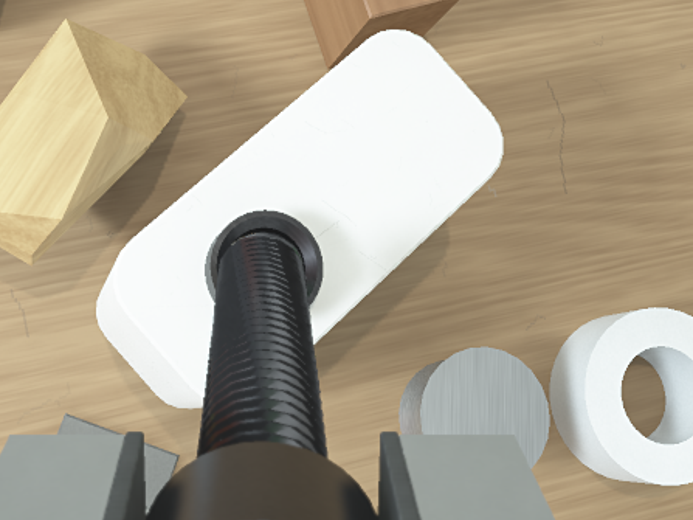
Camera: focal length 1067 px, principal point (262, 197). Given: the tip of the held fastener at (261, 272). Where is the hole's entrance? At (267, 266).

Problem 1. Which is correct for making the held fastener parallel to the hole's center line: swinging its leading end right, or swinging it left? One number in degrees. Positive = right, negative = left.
-10.4

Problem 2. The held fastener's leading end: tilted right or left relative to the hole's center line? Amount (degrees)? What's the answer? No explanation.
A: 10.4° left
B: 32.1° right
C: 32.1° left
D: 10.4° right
D

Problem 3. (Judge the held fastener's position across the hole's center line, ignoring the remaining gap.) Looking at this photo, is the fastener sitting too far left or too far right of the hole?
It's sitting too far left.

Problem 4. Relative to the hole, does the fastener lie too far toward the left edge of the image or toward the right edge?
It lies too far toward the left edge.

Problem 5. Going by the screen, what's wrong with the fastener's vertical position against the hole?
It's low

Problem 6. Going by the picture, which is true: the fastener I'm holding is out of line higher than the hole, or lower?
lower

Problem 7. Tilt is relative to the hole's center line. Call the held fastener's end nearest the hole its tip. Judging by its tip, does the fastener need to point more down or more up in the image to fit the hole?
down

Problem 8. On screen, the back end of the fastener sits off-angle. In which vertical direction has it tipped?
Down

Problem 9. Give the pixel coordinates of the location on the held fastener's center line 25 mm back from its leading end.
(261, 323)

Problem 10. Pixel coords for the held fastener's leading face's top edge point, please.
(261, 234)

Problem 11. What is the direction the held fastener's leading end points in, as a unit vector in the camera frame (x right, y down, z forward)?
[0.00, -0.26, 0.97]

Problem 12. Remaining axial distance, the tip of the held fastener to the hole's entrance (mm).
Can't tell exactly when looking along the axis: roughly 0 to 23 mm. A side view would help.

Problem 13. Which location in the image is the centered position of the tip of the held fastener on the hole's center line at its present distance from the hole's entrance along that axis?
(288, 252)

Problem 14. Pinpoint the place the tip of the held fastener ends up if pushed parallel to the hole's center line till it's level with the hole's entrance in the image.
(242, 284)
